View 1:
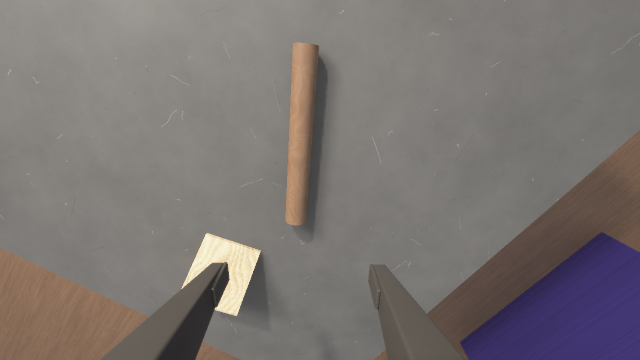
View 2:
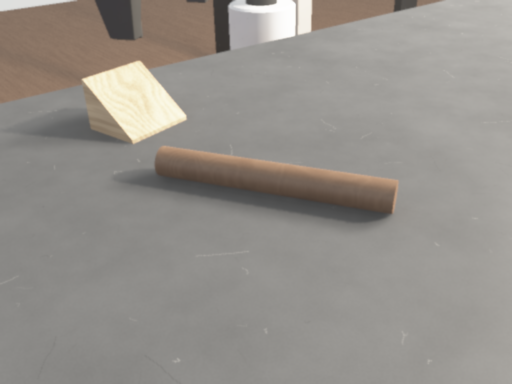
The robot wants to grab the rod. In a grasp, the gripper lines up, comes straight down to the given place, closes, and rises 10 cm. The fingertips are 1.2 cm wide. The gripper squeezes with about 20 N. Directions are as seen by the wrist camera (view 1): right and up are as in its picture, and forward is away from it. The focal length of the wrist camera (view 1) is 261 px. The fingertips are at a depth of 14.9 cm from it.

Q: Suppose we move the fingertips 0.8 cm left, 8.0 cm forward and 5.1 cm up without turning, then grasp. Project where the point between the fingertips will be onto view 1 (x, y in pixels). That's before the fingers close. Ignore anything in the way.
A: (297, 181)

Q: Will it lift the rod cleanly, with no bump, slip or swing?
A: Yes

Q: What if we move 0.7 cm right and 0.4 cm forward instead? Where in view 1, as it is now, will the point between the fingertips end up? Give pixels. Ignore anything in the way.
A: (311, 268)

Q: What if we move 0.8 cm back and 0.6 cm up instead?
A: (297, 265)

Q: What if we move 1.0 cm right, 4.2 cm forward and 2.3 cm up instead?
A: (317, 220)

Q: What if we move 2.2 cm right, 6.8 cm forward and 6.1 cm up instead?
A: (332, 170)

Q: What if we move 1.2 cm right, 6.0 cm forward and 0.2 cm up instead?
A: (320, 242)

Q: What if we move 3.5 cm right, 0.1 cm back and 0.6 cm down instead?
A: (360, 282)

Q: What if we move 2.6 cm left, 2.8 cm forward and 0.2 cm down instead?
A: (263, 260)

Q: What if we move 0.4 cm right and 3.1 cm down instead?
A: (305, 325)
